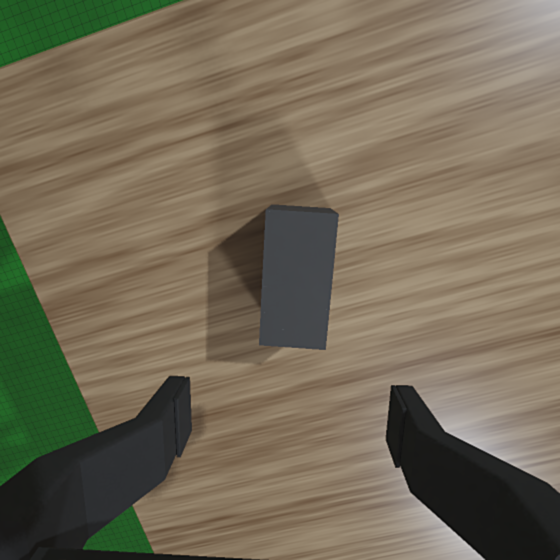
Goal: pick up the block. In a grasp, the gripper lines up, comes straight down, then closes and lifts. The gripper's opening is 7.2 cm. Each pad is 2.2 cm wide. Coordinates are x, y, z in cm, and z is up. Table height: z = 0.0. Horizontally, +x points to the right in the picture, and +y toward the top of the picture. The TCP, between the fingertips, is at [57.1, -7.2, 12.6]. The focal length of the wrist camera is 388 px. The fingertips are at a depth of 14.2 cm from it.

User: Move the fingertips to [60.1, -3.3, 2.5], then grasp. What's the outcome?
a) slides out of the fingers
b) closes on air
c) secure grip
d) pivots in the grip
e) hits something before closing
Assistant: e

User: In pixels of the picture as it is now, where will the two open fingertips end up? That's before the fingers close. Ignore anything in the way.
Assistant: [283, 253] and [405, 256]

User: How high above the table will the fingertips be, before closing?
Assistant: 2.5 cm

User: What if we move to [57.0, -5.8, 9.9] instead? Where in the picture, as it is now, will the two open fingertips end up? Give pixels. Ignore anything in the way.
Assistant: [204, 340] and [373, 346]

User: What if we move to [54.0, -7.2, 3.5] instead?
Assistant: [180, 319] and [300, 323]

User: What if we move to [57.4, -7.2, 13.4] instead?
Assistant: [193, 417] and [402, 426]

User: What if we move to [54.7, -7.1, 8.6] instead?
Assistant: [163, 355] and [316, 361]

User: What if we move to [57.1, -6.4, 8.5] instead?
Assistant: [213, 341] and [368, 346]

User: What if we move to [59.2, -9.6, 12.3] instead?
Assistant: [252, 456] and [438, 464]

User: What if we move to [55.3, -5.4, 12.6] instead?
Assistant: [139, 360] and [340, 368]

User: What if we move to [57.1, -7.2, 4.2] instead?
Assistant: [229, 323] and [354, 328]
